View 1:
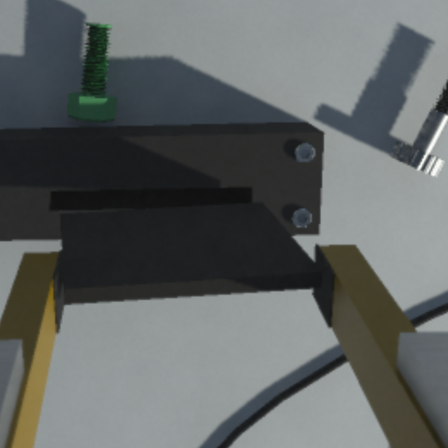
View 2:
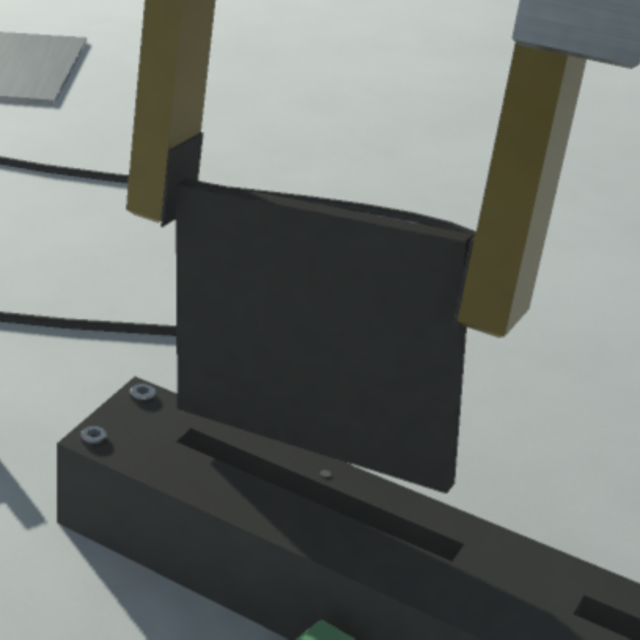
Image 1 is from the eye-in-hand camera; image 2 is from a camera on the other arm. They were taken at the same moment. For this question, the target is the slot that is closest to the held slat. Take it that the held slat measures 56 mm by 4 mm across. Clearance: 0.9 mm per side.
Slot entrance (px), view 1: [150, 198]
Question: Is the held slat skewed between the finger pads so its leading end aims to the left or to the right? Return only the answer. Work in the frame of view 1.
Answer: Left
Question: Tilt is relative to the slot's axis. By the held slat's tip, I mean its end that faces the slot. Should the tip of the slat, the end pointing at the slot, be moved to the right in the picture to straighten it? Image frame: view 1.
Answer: Yes
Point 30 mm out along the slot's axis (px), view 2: [325, 362]
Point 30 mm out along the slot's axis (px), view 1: [153, 227]
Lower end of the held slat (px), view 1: [161, 214]
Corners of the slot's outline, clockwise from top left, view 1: [48, 191], [252, 186], [252, 206], [49, 210]
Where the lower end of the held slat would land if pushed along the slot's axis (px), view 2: [304, 477]
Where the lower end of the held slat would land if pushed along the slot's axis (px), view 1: [160, 207]
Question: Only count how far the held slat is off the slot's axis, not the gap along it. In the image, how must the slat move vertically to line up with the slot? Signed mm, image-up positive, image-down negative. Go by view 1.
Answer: +3 mm
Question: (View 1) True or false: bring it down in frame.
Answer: False
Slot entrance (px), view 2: [312, 490]
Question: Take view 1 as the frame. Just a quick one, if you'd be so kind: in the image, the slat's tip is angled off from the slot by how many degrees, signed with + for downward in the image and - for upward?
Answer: -4°
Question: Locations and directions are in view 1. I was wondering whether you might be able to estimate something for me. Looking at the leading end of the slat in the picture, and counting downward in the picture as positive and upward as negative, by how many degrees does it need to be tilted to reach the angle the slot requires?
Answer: +4°
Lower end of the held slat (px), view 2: [307, 444]
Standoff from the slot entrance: 8 mm
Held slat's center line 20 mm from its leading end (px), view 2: [310, 353]
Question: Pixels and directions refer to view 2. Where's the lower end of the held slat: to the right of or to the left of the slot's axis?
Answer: Left
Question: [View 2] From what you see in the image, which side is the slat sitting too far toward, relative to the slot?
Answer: The left
